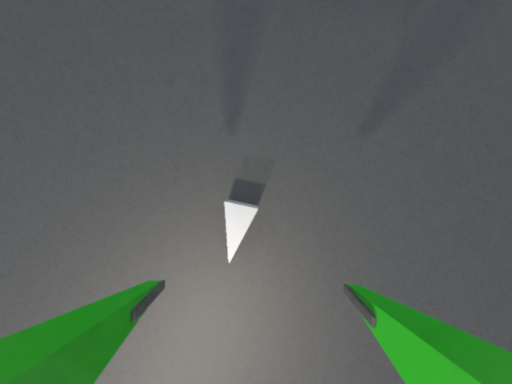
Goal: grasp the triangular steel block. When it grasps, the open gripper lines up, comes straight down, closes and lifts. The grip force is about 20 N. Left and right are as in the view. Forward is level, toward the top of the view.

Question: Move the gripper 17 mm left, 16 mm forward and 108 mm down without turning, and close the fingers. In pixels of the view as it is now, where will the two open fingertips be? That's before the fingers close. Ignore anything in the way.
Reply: (186, 227) and (289, 229)

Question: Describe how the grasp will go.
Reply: The fingers miss it, and close on air.

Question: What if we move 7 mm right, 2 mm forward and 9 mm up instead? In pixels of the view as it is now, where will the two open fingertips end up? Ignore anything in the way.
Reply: (171, 287) and (361, 292)

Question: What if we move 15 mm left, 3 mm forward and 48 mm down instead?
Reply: (168, 256) and (302, 259)
